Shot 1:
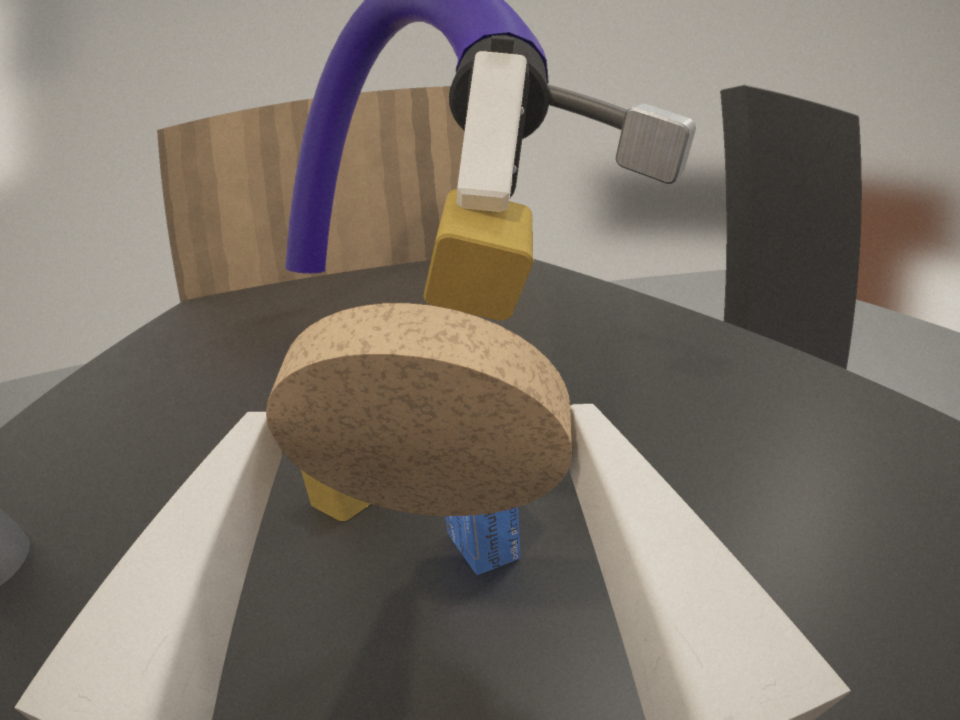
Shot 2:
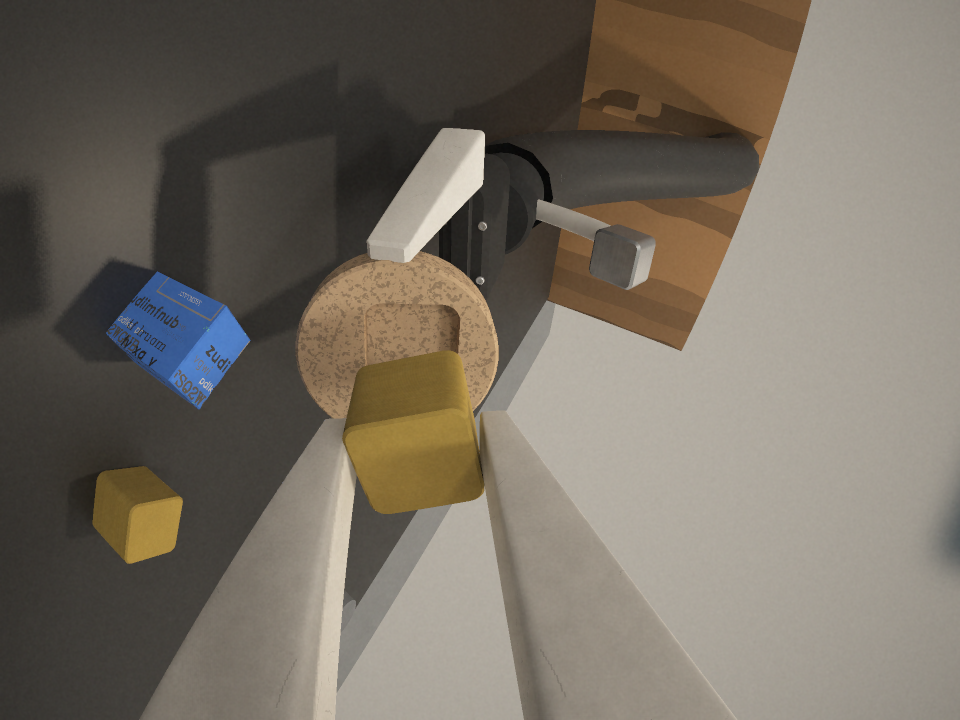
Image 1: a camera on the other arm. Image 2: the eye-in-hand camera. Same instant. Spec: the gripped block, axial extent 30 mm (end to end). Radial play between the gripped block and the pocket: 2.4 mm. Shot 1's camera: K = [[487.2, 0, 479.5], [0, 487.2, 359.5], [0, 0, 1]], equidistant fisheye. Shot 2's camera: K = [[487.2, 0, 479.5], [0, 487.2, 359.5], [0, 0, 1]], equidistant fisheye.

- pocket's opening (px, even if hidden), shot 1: (443, 395)
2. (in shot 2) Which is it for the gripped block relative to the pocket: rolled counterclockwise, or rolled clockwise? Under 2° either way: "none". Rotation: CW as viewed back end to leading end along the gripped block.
counterclockwise
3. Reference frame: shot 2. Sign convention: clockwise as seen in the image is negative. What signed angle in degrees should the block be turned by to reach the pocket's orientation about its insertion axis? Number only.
-13.9
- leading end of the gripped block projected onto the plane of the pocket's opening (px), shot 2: (418, 335)
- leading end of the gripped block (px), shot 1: (475, 281)
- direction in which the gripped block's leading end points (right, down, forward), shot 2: [-0.09, -0.49, 0.87]
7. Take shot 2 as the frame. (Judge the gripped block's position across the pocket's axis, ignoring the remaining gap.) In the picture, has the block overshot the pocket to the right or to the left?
It has overshot to the right.
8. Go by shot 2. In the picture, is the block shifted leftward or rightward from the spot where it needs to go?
It's shifted rightward.
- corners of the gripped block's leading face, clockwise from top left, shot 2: (356, 368), (456, 349), (474, 430), (383, 446)
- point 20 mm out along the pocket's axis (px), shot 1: (451, 340)
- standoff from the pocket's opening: 4.42 cm
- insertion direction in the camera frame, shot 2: [-0.10, -0.49, 0.86]
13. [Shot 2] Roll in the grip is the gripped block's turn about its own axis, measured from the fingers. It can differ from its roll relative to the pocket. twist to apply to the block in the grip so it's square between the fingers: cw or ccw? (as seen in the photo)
cw
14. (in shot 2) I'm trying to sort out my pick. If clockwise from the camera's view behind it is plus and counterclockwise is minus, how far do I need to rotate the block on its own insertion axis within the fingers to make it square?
9.8°
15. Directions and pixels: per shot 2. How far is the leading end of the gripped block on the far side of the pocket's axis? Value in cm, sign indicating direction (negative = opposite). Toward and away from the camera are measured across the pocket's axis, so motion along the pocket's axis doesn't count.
-0.54
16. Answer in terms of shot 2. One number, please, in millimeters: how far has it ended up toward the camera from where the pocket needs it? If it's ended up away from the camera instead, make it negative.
+5.4 mm
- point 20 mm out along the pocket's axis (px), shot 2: (410, 374)
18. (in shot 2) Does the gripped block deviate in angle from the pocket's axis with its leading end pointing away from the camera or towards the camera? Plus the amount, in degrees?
0.0°
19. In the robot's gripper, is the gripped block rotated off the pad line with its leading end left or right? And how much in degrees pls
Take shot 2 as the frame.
0.7° right
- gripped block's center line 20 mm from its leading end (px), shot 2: (416, 443)
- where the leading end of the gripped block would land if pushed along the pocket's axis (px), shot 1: (462, 390)
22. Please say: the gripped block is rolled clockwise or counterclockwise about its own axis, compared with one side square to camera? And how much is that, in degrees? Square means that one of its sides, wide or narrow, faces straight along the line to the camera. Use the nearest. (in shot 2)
14.6° counterclockwise
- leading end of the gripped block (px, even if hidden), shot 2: (417, 401)
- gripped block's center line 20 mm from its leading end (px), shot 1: (480, 245)
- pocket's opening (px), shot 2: (411, 347)
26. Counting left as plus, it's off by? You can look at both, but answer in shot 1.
-5.0 mm
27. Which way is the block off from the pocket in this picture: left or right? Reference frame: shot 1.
right
